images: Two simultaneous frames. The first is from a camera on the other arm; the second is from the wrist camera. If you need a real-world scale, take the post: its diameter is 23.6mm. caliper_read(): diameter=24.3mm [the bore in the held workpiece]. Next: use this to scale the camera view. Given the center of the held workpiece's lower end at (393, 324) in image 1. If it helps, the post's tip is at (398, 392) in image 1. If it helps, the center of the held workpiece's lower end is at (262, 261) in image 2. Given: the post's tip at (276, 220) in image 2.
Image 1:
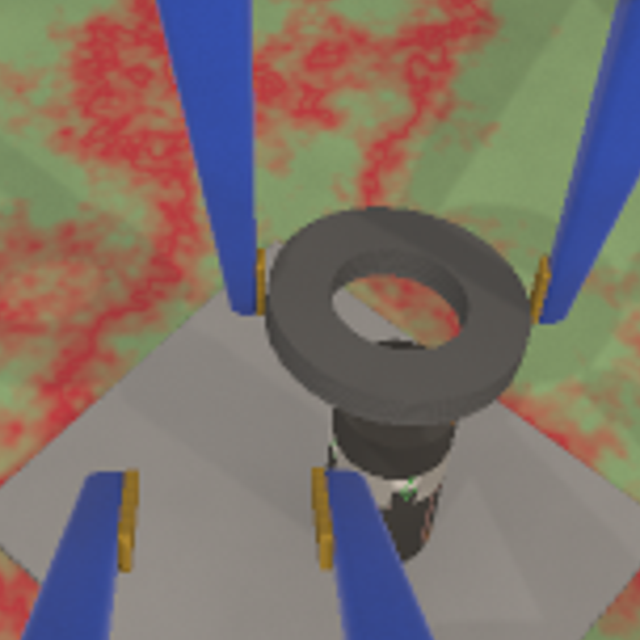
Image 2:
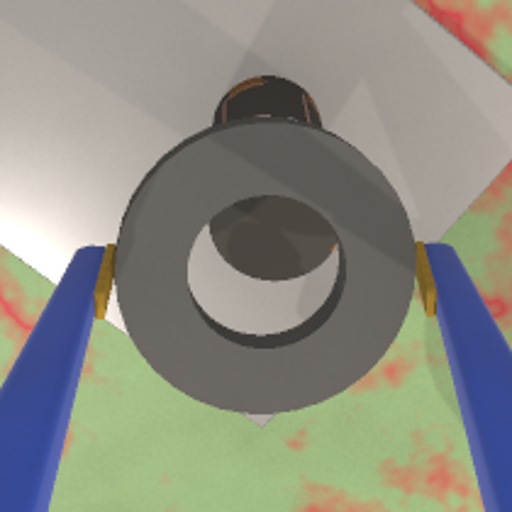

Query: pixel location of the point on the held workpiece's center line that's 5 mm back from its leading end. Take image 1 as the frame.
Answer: (397, 305)

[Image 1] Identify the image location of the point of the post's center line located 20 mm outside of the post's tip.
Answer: (409, 335)

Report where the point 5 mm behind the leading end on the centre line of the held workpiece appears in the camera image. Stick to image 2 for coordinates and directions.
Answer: (266, 270)

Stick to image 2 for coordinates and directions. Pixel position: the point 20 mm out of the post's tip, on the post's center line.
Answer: (280, 268)

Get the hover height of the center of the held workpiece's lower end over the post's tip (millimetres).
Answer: 21 mm

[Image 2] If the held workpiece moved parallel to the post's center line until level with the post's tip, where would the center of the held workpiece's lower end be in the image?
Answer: (259, 212)

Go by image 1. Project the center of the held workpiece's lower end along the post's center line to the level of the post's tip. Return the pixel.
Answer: (383, 385)

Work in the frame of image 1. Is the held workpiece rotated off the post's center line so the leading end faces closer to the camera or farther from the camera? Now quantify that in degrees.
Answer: Closer, 10°

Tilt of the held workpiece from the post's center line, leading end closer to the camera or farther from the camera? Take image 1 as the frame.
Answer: Closer

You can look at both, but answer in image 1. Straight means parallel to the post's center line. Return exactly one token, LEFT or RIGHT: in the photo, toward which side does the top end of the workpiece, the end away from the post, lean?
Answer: RIGHT

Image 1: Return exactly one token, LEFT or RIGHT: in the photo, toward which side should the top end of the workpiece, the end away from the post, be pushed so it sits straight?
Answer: LEFT
